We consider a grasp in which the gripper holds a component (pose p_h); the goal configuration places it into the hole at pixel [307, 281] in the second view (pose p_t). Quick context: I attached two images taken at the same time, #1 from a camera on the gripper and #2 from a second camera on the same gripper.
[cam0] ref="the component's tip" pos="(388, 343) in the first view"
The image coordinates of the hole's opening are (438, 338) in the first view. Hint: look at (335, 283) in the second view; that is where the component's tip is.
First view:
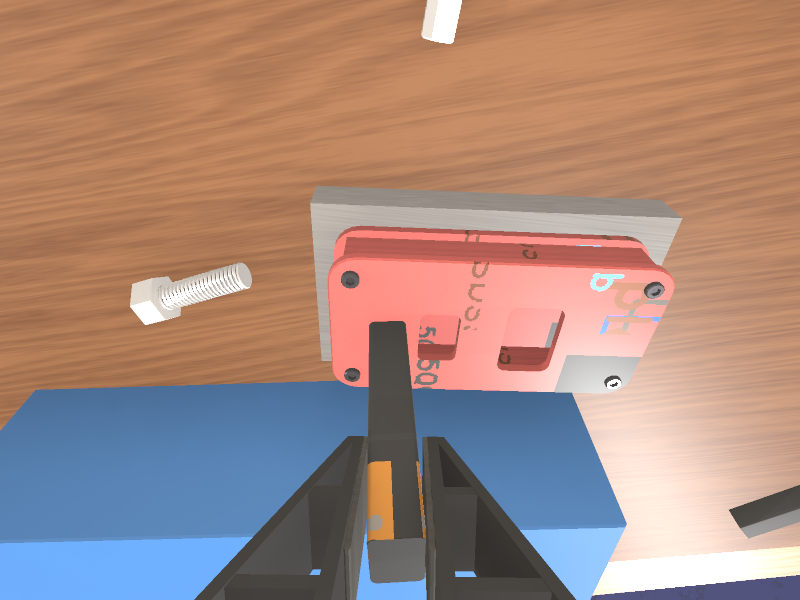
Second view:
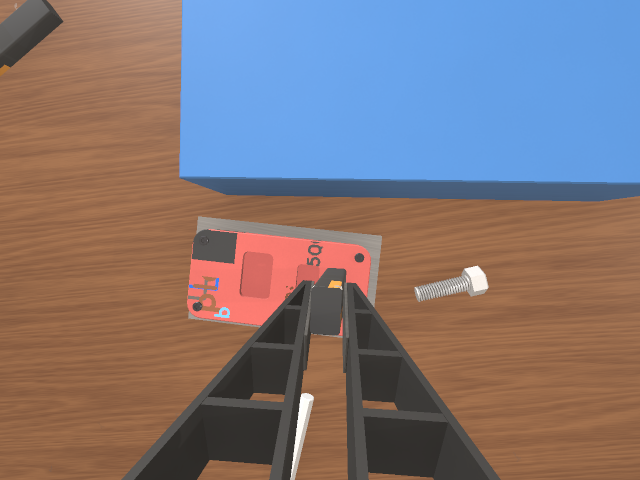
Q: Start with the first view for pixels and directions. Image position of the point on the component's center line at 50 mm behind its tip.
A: (396, 542)

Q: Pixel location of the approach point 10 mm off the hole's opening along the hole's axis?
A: (441, 365)

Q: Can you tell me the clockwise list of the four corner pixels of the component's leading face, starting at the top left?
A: (368, 321), (405, 320), (405, 363), (371, 364)

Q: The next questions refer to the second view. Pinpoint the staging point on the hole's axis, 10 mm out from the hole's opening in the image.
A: (305, 284)

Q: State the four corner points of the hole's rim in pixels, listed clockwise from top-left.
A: (298, 263), (320, 266), (316, 299), (294, 296)

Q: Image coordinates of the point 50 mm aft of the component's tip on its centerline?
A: (326, 308)

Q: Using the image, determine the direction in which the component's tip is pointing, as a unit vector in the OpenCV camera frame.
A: [0.11, -0.03, 0.99]

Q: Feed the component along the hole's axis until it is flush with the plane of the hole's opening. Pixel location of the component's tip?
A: (335, 283)

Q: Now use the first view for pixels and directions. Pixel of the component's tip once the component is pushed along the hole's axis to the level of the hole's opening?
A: (388, 338)

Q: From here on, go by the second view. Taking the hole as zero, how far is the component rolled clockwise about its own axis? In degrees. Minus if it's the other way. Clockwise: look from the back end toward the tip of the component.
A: -3

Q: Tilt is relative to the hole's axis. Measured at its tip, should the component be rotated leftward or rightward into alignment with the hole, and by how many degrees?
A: Leftward, 2°

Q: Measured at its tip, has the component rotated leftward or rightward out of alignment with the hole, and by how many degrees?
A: Rightward, 2°

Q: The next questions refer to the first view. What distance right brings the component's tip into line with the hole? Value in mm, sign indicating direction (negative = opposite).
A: 12.9

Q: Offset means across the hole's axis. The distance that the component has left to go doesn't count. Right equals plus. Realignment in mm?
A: 12.9 mm
